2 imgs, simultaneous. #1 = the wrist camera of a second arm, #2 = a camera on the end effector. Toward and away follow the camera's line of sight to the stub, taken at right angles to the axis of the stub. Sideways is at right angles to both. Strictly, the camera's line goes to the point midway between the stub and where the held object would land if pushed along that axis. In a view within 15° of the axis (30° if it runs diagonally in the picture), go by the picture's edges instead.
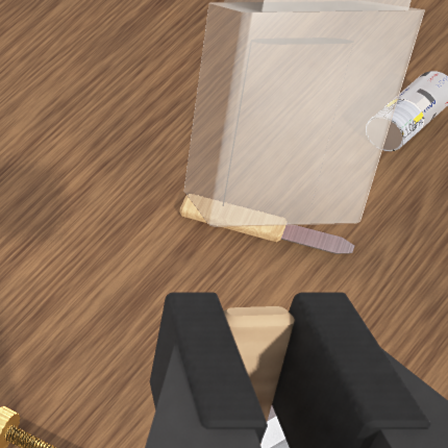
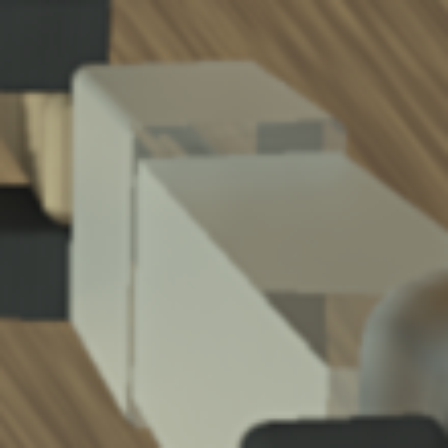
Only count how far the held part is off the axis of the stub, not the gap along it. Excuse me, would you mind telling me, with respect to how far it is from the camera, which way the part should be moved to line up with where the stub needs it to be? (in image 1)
Nearer the camera
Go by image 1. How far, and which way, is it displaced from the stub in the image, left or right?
1.7 mm left
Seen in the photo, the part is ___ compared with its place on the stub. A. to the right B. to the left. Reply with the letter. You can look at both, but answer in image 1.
B
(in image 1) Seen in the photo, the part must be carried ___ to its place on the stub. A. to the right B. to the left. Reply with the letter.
A
